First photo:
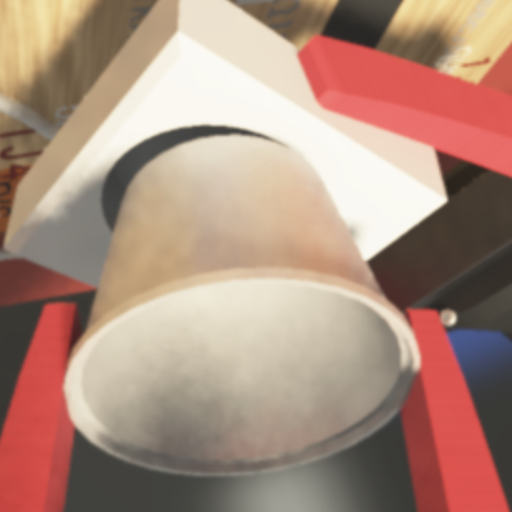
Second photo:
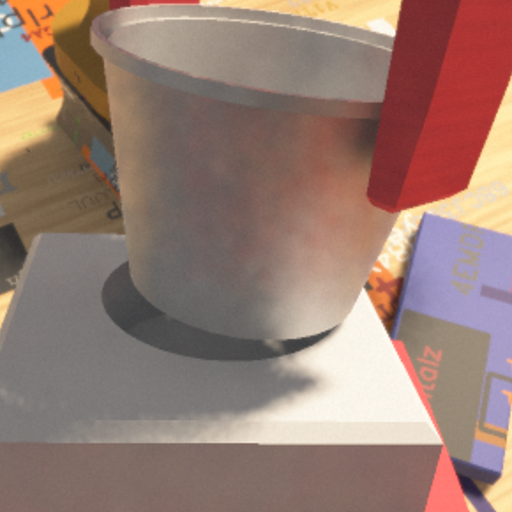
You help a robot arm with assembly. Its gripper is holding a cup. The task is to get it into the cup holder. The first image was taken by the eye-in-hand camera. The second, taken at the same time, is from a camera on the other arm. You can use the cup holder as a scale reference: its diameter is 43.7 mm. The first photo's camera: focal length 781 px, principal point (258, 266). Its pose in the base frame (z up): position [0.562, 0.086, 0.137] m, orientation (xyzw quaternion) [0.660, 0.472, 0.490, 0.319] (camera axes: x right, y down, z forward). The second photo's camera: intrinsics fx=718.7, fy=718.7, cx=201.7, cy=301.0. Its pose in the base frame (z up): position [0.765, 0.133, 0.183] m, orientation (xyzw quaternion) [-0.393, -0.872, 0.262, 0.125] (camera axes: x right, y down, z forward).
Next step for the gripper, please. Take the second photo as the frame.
Tilt the cup's tail end 4° left, pivoting on its leading end. Move the cup 4 mm left. Then slide it straight in.
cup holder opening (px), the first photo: (211, 208)
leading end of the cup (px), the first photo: (226, 217)
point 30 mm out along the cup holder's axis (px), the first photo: (210, 331)
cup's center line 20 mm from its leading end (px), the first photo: (234, 297)
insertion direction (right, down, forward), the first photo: [-0.03, -0.77, 0.64]
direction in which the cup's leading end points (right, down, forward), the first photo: [-0.10, -0.75, 0.66]
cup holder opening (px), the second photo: (221, 293)
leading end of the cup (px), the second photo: (242, 274)
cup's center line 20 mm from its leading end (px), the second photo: (260, 169)
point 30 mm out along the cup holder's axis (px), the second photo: (232, 132)
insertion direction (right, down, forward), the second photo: [-0.05, 0.87, 0.49]
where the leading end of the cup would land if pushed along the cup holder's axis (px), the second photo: (241, 296)
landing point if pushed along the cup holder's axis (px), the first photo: (226, 200)
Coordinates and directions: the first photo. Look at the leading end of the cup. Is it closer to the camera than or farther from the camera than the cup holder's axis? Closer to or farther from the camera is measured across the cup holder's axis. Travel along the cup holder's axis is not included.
closer
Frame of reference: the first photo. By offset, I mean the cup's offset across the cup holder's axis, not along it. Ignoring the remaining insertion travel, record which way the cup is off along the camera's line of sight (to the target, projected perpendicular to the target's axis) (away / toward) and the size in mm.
Toward, 2 mm
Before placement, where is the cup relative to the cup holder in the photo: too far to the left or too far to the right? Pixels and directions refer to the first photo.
It's too far to the right.
